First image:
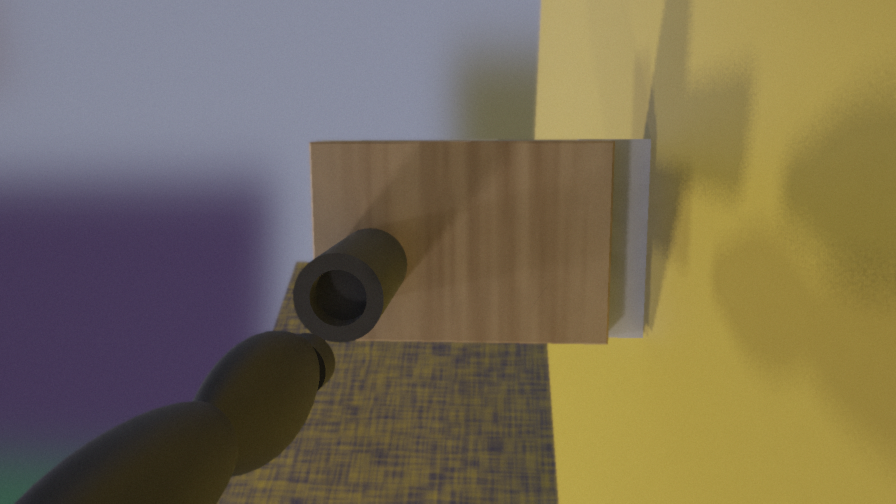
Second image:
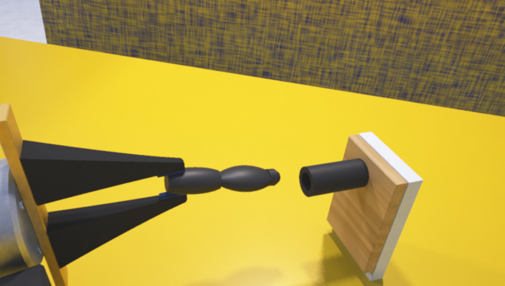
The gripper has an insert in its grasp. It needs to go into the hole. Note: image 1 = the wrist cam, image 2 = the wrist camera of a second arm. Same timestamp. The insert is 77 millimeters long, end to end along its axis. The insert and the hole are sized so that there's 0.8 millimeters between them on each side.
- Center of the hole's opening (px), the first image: [338, 298]
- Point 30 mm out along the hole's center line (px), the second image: [265, 188]
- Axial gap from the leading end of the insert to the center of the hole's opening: 18 mm
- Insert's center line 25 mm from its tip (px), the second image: [244, 178]
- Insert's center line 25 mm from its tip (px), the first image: [259, 399]
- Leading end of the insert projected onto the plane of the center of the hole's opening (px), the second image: [301, 173]
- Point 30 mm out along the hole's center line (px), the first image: [303, 334]
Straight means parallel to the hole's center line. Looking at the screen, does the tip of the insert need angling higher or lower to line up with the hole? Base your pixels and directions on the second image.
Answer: Higher
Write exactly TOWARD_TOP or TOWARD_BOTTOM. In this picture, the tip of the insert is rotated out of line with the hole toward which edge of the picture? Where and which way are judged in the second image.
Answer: TOWARD_BOTTOM
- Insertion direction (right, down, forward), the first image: [0.07, -0.16, 0.98]
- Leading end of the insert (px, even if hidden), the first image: [314, 355]
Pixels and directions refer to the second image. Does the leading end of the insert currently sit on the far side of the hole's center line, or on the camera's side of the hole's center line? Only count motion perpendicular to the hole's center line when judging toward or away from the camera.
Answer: Far side
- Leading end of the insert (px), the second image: [278, 177]
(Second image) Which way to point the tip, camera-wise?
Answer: Toward the camera.
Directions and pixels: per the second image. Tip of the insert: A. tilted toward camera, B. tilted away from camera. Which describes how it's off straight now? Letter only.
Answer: B
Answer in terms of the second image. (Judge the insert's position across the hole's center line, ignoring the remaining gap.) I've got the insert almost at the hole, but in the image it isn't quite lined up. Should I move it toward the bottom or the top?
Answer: bottom
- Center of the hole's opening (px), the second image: [306, 181]
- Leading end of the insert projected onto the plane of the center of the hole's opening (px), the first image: [333, 332]
